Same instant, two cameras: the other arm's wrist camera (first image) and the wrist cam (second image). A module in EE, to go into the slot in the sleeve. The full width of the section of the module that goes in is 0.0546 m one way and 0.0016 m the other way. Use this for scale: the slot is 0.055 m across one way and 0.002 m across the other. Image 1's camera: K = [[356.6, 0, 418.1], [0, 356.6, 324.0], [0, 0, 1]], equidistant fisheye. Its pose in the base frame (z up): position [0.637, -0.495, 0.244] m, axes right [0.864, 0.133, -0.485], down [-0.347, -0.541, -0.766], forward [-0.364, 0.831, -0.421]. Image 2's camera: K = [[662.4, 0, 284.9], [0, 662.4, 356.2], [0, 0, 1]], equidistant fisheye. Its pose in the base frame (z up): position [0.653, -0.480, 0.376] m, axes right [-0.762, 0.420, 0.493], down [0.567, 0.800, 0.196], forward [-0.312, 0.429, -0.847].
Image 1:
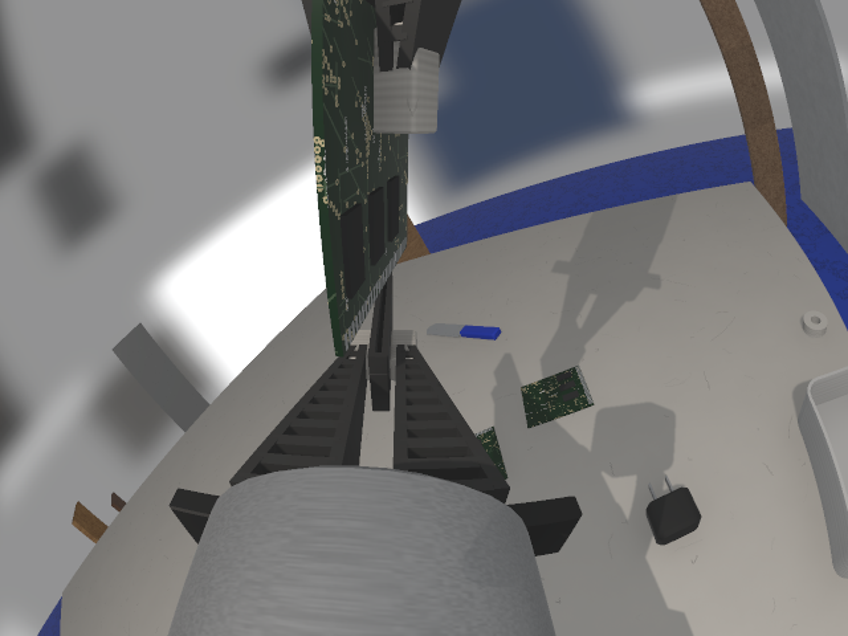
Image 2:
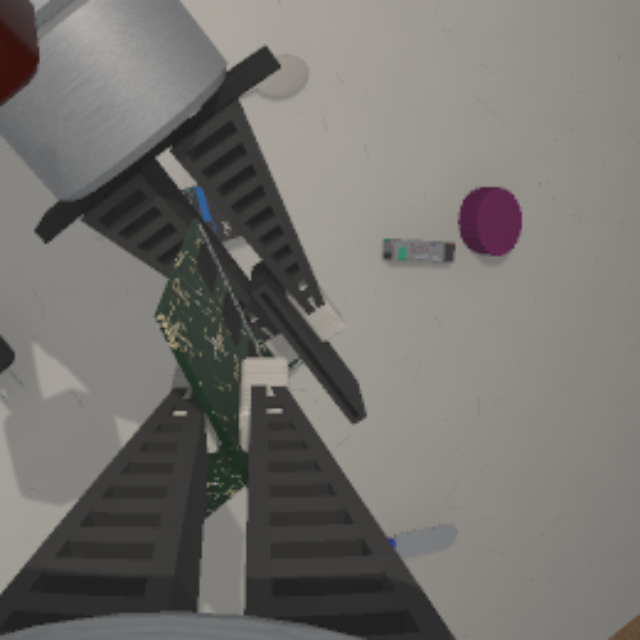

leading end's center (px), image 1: (380, 287)
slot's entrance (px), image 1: (382, 306)
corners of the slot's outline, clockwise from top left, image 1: (383, 274), (387, 274), (381, 352), (374, 352)
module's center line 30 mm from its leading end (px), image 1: (377, 162)
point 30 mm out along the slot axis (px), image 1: (380, 227)
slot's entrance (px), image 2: (312, 358)
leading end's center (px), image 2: (238, 310)
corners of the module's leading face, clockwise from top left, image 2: (193, 222), (199, 219), (279, 390), (274, 392)
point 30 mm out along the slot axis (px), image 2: (319, 408)
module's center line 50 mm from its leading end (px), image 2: (229, 408)
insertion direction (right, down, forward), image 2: [-0.03, -0.46, 0.89]
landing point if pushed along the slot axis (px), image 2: (241, 276)
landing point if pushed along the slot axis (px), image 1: (383, 370)
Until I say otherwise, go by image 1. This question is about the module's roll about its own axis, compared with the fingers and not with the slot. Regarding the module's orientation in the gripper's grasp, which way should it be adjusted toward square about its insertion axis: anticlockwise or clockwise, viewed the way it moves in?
Clockwise
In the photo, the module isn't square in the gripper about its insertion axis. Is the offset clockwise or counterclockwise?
Counterclockwise
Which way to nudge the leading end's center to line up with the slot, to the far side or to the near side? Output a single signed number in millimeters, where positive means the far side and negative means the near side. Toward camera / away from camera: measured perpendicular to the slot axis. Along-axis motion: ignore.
35.6
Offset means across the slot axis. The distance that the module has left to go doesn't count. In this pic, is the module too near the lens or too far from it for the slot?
Too near
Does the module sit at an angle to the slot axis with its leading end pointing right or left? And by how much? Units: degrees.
right, 0.2°
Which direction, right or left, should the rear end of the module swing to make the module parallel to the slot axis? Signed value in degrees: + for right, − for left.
0.2
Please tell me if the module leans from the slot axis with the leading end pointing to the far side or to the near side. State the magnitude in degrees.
far side, 0.9°
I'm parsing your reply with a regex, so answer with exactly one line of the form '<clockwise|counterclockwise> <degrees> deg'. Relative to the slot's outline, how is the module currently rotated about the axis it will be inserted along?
clockwise 12.7 deg
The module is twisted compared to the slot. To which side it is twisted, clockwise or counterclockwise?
Clockwise
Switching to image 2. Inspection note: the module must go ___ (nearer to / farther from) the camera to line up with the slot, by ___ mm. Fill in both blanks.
Farther from, 29.2 mm
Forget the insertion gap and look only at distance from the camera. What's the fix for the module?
Move it away from the camera.
